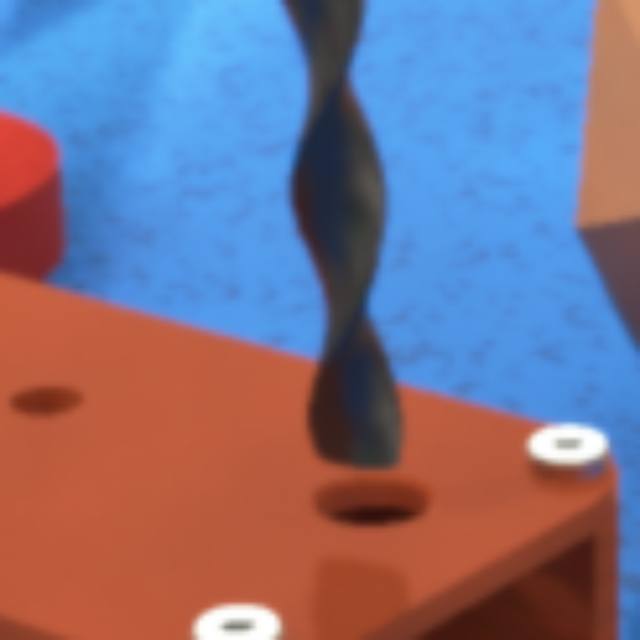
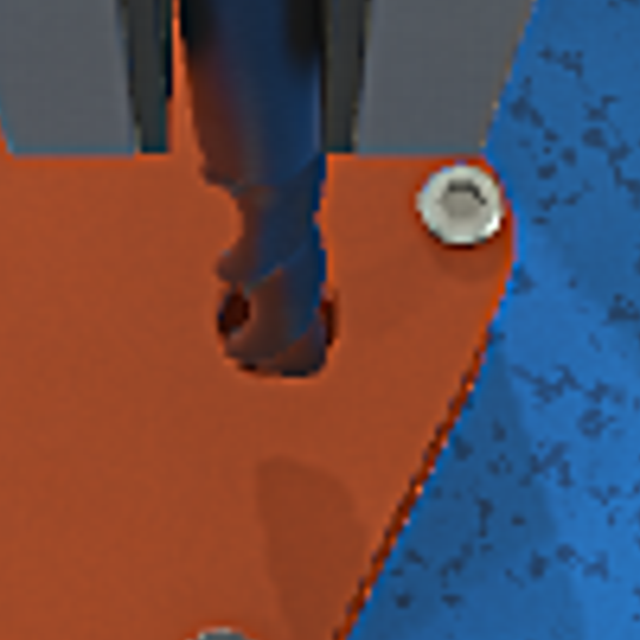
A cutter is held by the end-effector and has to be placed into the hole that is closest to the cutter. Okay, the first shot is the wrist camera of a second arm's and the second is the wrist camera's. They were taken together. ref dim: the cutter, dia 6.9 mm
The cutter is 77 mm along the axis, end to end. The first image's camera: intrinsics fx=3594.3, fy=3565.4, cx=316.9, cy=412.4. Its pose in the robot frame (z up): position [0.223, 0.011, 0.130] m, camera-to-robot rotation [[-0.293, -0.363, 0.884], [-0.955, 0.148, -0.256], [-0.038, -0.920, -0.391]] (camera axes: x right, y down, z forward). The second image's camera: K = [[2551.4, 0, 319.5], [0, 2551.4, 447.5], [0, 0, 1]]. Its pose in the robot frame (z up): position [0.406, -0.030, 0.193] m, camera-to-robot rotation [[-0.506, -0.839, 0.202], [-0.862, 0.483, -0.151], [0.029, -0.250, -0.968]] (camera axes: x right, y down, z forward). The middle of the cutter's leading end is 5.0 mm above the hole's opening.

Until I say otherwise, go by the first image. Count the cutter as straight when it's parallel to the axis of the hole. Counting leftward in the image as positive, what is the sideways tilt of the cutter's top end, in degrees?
2°
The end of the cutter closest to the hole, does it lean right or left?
It leans right.
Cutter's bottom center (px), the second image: (276, 352)
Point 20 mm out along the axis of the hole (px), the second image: (281, 224)
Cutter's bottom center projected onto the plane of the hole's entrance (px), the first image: (359, 521)
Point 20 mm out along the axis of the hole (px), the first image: (364, 245)
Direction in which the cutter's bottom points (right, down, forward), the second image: [0.00, 0.24, 0.97]
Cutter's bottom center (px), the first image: (357, 459)
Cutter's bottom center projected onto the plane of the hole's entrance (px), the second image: (275, 372)
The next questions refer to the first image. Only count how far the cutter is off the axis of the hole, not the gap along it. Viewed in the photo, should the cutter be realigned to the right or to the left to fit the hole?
Right
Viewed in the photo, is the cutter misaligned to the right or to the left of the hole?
Left
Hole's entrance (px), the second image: (277, 319)
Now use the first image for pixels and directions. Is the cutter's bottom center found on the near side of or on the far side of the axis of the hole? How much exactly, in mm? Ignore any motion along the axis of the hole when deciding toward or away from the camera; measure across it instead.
3.8 mm to the near side
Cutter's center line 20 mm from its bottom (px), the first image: (338, 198)
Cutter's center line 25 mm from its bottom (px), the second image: (267, 233)
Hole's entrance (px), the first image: (373, 499)
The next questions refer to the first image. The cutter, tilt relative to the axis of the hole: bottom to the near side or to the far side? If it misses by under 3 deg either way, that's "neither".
neither
